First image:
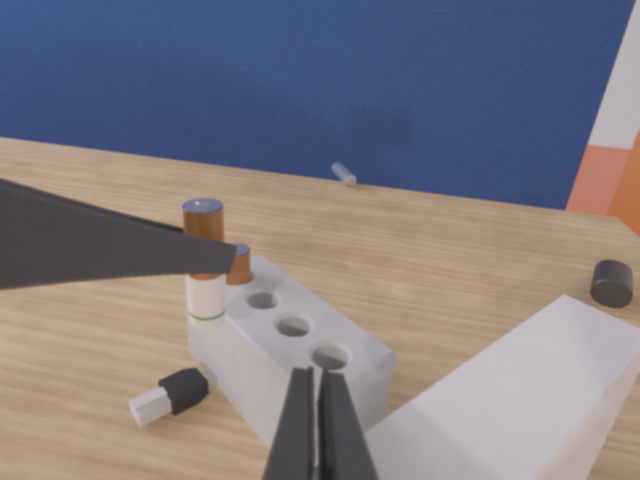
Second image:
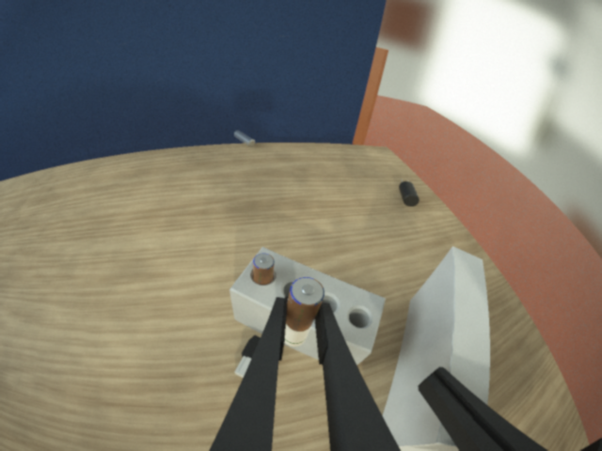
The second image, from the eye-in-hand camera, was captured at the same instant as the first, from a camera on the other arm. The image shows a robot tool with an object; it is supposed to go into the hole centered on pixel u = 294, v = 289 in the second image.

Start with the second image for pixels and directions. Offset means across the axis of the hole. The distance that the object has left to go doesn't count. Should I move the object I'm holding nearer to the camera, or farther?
I should move it farther.
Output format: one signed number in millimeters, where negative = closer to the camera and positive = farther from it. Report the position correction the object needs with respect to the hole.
39.2
